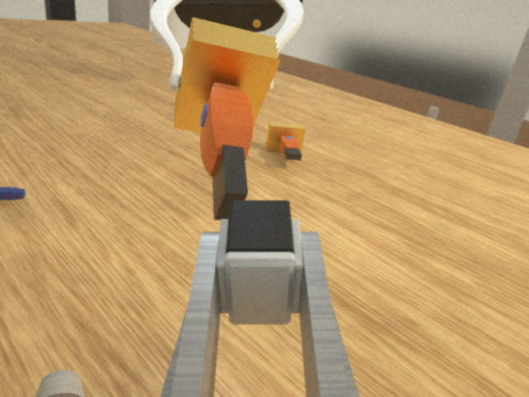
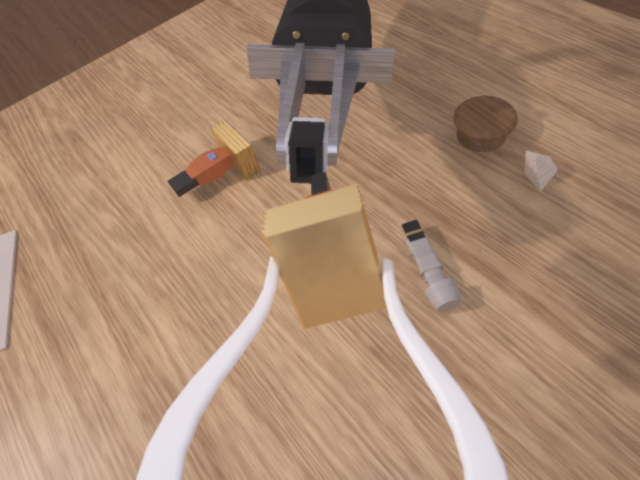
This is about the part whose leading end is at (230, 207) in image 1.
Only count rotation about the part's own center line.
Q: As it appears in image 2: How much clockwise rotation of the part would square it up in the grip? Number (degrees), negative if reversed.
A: 18
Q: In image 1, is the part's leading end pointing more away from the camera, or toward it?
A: Toward
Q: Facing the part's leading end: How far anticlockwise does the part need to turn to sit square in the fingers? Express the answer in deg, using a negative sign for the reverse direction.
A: 18
